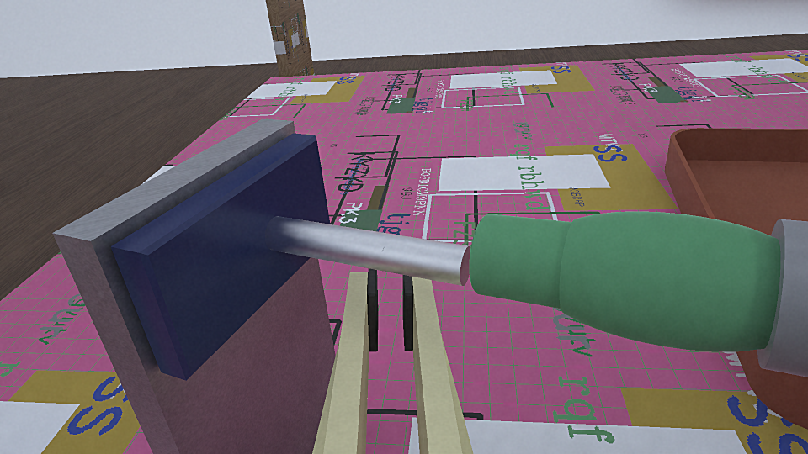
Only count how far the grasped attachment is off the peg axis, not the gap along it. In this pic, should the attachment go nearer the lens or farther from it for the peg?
Farther
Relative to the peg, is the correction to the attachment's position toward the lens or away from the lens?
Away from the lens
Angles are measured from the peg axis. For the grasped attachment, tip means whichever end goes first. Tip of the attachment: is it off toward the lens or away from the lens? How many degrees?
Away from the lens, 6°
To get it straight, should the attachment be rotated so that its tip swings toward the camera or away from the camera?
Toward the camera
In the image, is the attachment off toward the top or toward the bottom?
Top
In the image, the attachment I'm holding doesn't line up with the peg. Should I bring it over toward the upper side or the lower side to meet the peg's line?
lower
